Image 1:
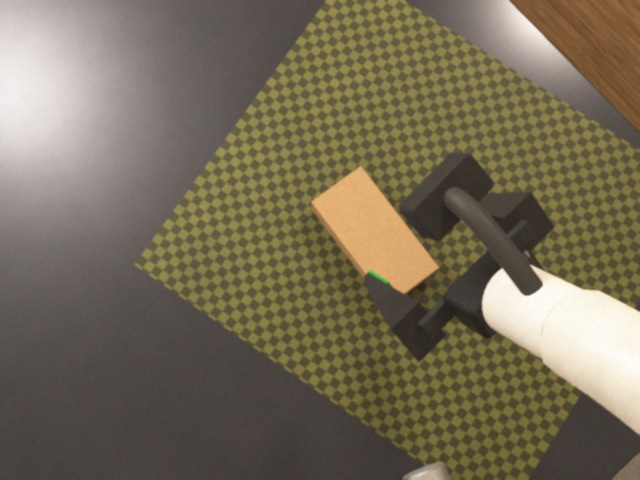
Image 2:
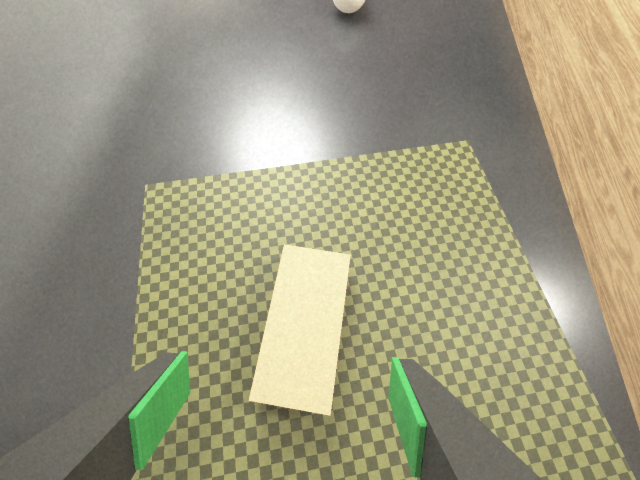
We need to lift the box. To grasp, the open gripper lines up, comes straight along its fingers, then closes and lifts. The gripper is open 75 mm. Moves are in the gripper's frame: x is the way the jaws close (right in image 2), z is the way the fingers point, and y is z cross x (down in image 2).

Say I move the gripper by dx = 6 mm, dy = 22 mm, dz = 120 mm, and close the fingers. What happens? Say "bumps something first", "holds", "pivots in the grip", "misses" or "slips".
holds

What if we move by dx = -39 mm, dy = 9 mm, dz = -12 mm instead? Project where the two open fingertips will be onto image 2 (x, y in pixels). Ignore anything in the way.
(60, 416) and (282, 422)

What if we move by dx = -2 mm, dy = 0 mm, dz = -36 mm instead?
(117, 467) and (417, 475)
